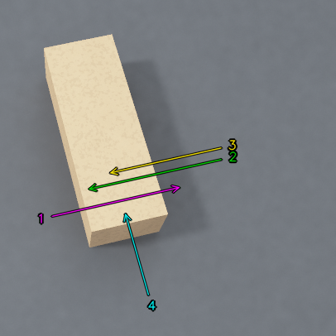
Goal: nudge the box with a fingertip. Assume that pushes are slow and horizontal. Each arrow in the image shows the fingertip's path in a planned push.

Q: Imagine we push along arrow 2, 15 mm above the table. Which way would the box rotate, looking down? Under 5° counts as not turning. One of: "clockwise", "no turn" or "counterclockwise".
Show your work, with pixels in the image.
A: The push goes from [221, 159] to [89, 189].
In the image, it goes mostly left.
The center of mass is at [100, 139].
The push's line passes below the center of mass.
Pushing left, below the center of mass, turns it clockwise.
Answer: clockwise
